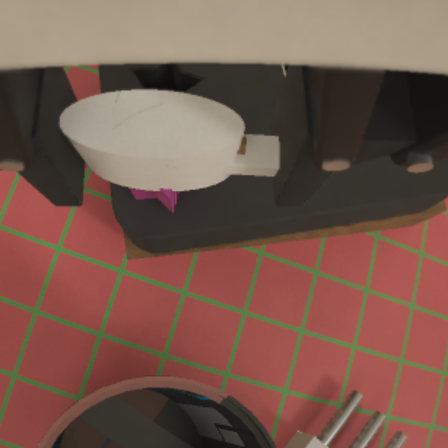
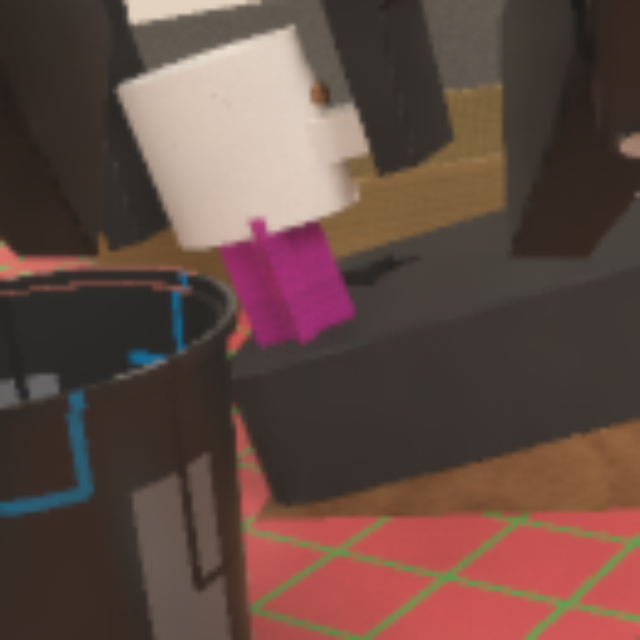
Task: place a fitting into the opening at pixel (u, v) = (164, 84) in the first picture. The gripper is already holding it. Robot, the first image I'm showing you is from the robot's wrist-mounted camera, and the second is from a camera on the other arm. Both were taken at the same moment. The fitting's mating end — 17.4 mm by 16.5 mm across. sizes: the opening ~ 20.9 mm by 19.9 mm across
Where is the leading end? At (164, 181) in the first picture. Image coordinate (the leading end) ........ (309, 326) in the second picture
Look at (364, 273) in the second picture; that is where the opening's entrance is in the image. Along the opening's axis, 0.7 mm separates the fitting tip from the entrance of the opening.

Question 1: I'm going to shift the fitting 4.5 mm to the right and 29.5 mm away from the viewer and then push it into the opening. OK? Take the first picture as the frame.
Not yet. Swing the fitting's rear end 4 deg away from the viewer, pivoting on its leading end. Turn it 12 deg anticlockwise, as seen from its rear end. Then make that move, and slide it straight in.
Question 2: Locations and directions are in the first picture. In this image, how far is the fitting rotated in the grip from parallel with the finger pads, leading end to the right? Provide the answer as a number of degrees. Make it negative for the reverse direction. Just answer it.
0
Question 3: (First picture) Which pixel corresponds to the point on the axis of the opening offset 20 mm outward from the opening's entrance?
(159, 49)
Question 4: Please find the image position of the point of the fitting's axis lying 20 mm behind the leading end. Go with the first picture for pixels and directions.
(160, 162)
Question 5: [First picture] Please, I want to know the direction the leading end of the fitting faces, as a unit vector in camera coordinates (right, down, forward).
[0.00, 0.16, 0.99]
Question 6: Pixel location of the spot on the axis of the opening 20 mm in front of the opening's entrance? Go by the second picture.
(328, 173)
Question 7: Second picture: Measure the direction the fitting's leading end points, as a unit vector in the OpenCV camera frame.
[0.35, 0.90, 0.27]
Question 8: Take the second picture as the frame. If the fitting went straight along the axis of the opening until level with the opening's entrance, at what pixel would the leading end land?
(310, 330)
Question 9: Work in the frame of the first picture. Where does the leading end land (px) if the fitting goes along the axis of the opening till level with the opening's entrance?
(164, 182)
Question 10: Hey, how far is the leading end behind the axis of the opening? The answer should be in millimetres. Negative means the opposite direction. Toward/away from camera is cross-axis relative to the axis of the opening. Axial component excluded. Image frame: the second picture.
-27.1
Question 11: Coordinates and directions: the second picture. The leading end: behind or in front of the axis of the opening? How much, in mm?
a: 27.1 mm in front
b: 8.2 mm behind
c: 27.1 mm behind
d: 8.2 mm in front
a
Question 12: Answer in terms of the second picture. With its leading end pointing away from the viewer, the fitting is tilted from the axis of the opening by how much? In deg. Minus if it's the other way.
4
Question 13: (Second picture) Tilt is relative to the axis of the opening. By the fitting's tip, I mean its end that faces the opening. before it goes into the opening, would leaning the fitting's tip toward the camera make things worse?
no
